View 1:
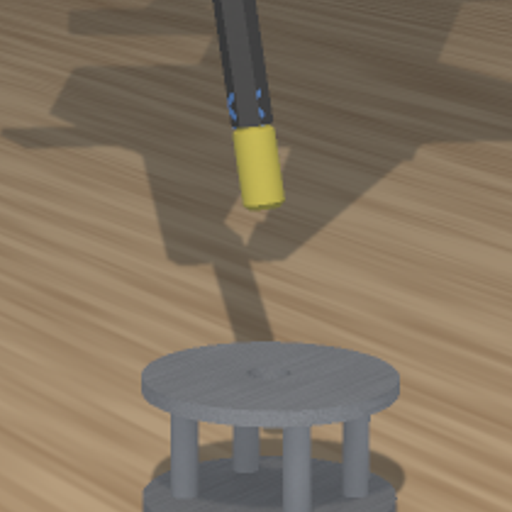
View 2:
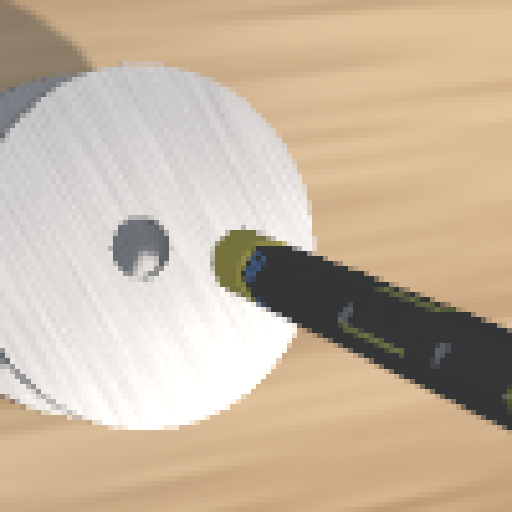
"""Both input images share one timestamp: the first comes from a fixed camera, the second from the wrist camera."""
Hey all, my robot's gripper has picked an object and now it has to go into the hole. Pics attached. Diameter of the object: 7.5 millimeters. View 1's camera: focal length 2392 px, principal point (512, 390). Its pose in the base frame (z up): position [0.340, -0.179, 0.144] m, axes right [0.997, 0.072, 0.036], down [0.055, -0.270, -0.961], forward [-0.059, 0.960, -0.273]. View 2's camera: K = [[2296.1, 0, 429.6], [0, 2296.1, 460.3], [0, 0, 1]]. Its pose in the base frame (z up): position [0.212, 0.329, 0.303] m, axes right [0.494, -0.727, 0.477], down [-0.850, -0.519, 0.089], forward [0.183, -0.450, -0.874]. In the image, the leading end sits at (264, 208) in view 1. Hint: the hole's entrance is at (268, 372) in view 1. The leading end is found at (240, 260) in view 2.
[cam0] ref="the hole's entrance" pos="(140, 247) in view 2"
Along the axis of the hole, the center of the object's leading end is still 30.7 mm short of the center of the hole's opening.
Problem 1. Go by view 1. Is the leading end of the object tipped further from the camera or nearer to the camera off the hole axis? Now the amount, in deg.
nearer, 7°
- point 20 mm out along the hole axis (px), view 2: (201, 249)
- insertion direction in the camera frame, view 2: [-0.48, -0.09, 0.87]
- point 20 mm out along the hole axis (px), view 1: (269, 265)
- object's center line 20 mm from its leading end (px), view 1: (248, 96)
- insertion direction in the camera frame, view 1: [-0.04, 0.96, 0.27]

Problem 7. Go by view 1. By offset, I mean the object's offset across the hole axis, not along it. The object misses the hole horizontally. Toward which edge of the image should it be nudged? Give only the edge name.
right

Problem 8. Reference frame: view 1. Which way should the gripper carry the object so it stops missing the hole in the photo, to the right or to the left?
It should carry it to the right.
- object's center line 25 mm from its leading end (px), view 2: (296, 285)
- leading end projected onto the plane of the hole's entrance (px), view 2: (143, 257)
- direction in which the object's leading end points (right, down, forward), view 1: [0.13, 0.98, 0.17]
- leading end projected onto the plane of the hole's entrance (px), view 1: (263, 374)

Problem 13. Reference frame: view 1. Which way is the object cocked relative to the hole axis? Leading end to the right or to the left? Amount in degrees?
right, 9°

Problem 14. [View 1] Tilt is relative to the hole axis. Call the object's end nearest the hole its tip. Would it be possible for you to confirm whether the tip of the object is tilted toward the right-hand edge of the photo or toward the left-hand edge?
It is tilted toward the right-hand edge.
